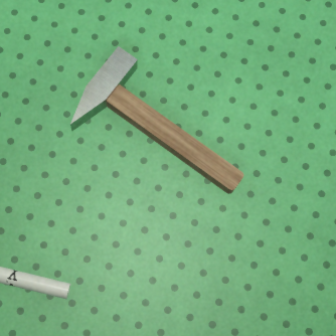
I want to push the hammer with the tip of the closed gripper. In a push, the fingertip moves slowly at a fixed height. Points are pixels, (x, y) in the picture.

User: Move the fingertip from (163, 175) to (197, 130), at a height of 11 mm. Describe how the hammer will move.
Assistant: It slides, and turns counterclockwise by about 20° (seen from above).
